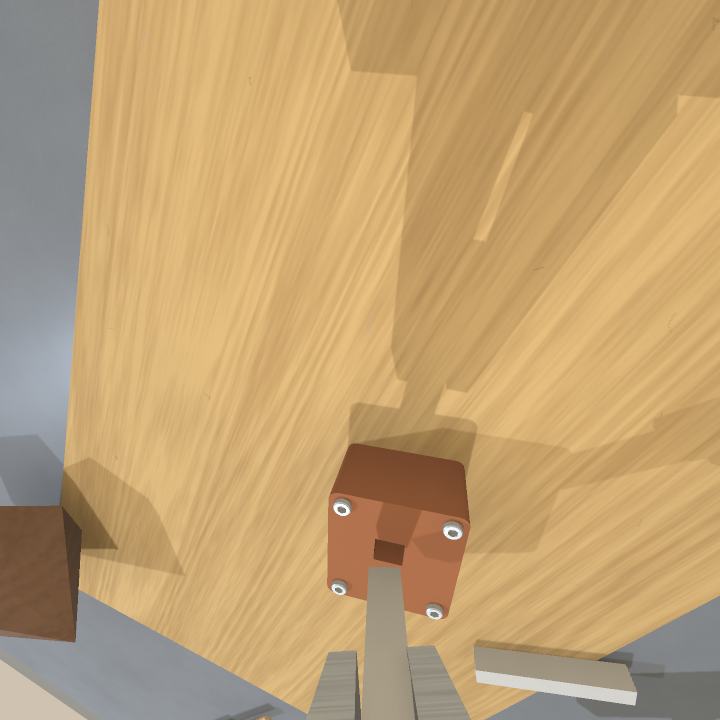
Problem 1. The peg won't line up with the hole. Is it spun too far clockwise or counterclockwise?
It's spun 7° too far counterclockwise.
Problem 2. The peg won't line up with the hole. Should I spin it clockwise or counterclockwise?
Spin it 7° clockwise.
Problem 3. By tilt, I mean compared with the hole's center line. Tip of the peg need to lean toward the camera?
Yes
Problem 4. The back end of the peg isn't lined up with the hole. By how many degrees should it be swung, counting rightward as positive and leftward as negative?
-6°
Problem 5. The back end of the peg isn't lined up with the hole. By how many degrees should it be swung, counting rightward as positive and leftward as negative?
-6°
